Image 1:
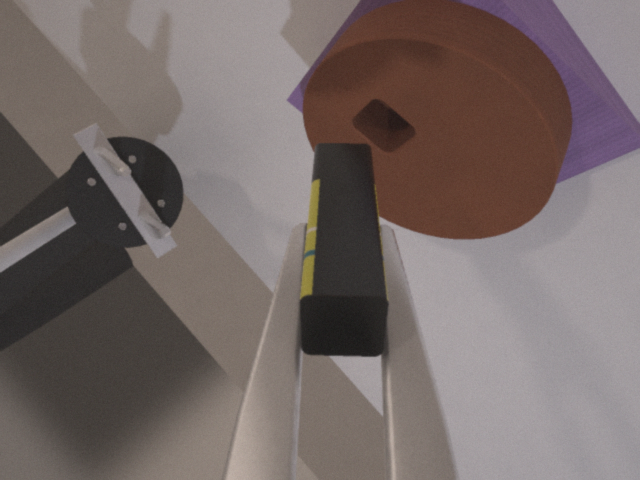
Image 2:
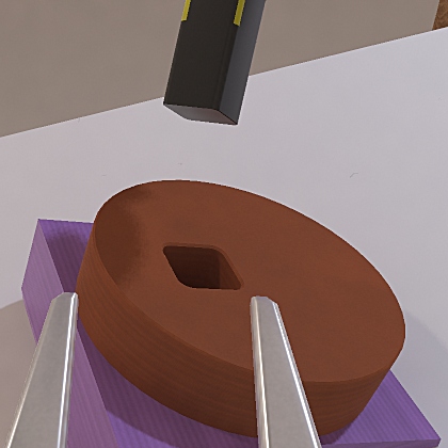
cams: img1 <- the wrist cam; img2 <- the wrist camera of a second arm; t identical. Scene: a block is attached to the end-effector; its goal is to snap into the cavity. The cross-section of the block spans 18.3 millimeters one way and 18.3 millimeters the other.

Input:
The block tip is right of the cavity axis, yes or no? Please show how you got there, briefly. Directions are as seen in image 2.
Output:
Tip at (200, 114), cavity at (202, 265)
Gap along the axis ≈ 41.7 mm
Pushed straight in, it lands at (159, 230)
Its miss has a component of 53.0 px left
Scale that way ≈ 3.09 px/mm
Offset = 53.0 / 3.09 = 17.2 mm
Answer: No

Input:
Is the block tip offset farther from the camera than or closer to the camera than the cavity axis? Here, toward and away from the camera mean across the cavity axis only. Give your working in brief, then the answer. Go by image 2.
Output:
Image 2: tip at (200, 114), cavity at (202, 265)
Image 1: tip at (342, 168), cavity at (382, 128)
Let g be the gap along the axis, d the offset away from image 2's camera, and s the offset to the right in image 2
s ≈ -17.1 mm
In image 2 it looks 41.2 mm out along the axis: 0.86 g + 0.52 d + 0.02 s = 41.2
In image 1 it looks 17.6 mm out along the axis: 0.74 g - 0.48 d + 0.47 s = 17.6
Solving: g = 41.7 mm, d = 10.9 mm
Answer: Farther

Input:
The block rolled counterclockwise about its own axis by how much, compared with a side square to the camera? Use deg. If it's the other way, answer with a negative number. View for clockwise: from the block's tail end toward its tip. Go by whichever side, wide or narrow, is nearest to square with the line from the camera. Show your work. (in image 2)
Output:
Across its tip, its midline runs from (173, 111) to (228, 118)
Square to the camera, that would run from (170, 108) to (230, 121)
So it's rolled about 27° clockwise
Answer: -27

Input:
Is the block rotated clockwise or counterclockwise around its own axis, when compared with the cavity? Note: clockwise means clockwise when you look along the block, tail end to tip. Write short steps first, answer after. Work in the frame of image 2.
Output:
Across its tip, its midline runs from (173, 111) to (228, 118)
Matched to the cavity, that would run from (185, 117) to (216, 112)
So it's rolled about 35° counterclockwise
Answer: Counterclockwise

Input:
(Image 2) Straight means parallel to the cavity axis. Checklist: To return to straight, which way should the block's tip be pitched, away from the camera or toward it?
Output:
The tip should be pitched 32° away from the camera.

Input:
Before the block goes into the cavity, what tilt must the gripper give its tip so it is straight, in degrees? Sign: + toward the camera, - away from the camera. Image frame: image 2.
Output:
-32°

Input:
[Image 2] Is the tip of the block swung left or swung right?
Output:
It's swung right.
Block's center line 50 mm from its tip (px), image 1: (342, 262)
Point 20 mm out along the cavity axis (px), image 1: (361, 162)
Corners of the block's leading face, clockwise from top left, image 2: (160, 103), (216, 109), (239, 126), (186, 119)
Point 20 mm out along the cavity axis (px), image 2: (224, 212)
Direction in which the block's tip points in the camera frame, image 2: [-0.22, 0.97, 0.07]
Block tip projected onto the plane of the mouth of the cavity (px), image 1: (391, 90)
